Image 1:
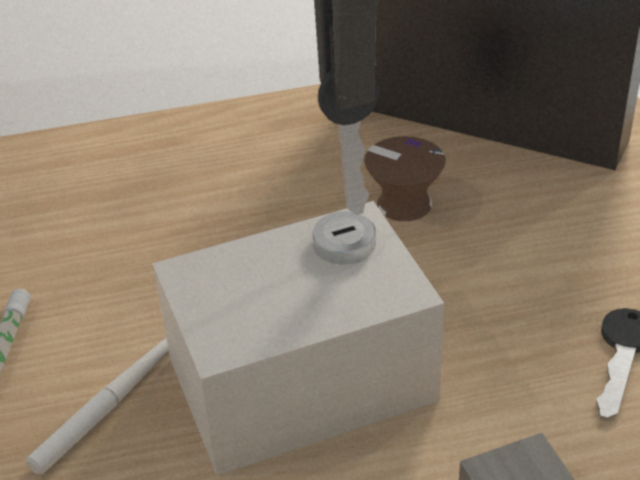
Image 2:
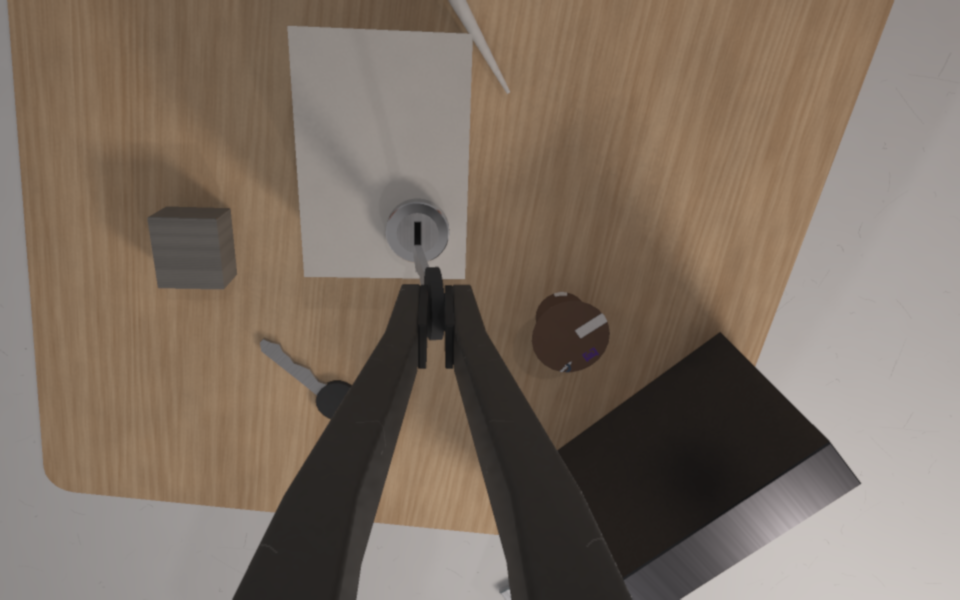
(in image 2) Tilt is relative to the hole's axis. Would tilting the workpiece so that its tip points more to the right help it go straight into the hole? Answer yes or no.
yes

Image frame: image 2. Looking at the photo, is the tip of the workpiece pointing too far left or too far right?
It's pointing too far left.

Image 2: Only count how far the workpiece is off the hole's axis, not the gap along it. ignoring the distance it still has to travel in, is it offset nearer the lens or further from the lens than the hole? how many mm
further from the lens, 5.5 mm

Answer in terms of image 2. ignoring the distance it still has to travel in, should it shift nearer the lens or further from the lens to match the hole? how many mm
nearer the lens, 5.5 mm

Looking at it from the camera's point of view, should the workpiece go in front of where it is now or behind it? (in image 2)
front
